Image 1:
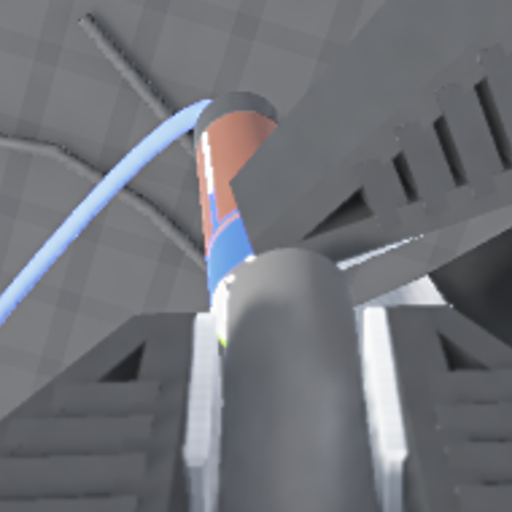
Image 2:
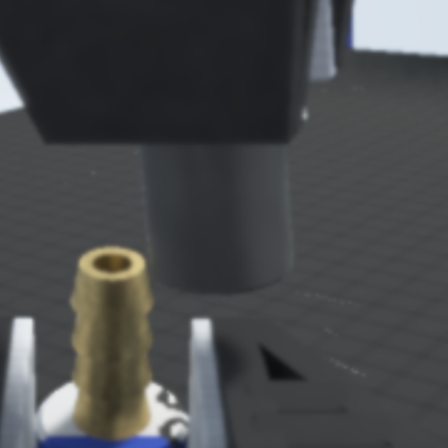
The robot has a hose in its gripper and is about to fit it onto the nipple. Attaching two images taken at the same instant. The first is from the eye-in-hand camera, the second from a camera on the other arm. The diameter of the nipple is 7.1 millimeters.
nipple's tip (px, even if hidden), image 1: (290, 386)
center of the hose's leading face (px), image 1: (290, 300)
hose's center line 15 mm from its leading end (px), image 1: (293, 407)
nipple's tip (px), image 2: (112, 263)
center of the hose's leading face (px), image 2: (221, 267)
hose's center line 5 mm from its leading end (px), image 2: (217, 210)
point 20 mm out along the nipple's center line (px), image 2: (112, 39)
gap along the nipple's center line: 1.4 mm
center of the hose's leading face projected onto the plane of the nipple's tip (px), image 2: (221, 282)
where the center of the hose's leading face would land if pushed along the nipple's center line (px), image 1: (288, 294)
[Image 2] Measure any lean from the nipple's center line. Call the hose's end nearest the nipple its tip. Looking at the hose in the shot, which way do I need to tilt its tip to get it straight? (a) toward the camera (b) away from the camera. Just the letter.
b
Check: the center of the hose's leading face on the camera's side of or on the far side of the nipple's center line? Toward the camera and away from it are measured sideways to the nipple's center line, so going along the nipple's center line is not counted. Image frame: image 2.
camera's side
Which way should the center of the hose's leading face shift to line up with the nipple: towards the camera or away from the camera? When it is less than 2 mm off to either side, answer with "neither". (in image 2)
away
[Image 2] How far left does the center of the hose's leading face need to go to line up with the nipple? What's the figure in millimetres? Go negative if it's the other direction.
9.2
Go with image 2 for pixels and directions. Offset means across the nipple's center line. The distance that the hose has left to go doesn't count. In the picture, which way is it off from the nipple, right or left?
right
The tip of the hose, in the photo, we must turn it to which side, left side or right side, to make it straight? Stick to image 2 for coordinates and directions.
left
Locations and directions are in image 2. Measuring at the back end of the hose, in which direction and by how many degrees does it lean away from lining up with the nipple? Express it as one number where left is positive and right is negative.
+6°
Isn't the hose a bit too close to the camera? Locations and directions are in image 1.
Yes
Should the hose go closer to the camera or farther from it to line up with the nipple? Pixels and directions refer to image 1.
Farther
